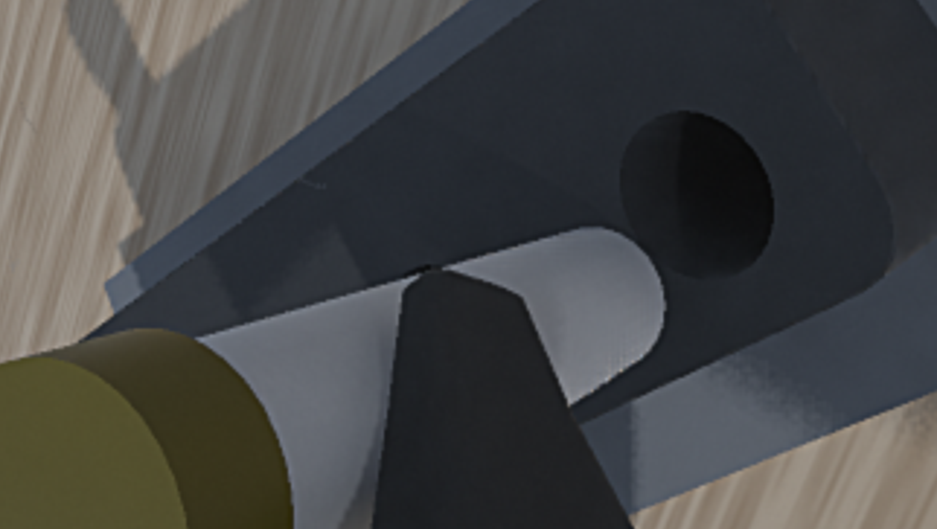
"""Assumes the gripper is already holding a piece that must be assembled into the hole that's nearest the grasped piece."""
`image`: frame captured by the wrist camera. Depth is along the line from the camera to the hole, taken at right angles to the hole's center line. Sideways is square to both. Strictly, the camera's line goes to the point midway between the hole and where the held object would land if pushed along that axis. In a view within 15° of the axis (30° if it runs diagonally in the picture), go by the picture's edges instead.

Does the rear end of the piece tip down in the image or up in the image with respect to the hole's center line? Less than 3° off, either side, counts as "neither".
neither
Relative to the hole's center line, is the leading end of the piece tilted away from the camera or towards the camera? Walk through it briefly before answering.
Leading end at (600, 296)
50 mm back along its center line: (325, 422)
If it were straight, that would be at (166, 525)
The difference has a component of 156.3 px towards the camera
At about 11.24 px/mm, that's 156.3 / 11.24 = 13.9 mm
Its rear end leans asin(13.9 / 50) = 16° that way, so its leading end points away from the camera
So: away
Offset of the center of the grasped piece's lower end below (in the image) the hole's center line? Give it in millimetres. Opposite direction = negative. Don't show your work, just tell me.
+4.2
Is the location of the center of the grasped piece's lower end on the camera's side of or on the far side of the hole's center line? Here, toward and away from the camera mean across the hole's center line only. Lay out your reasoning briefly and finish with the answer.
Leading end at (600, 296), hole at (693, 195)
Gap along the axis ≈ 6.0 mm
Pushed straight in, it lands at (633, 279)
Its miss has a component of 92.6 px away from the camera
Scale that way ≈ 9.3 px/mm
Offset = 92.6 / 9.3 = 10.0 mm
So: far side
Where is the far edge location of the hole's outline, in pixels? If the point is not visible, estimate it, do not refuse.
(631, 226)
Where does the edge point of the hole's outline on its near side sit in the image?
(760, 160)
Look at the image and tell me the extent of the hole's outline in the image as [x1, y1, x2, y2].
[619, 111, 774, 280]
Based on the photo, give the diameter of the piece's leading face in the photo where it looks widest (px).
131
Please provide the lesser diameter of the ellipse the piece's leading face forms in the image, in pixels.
114
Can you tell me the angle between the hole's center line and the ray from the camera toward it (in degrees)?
30
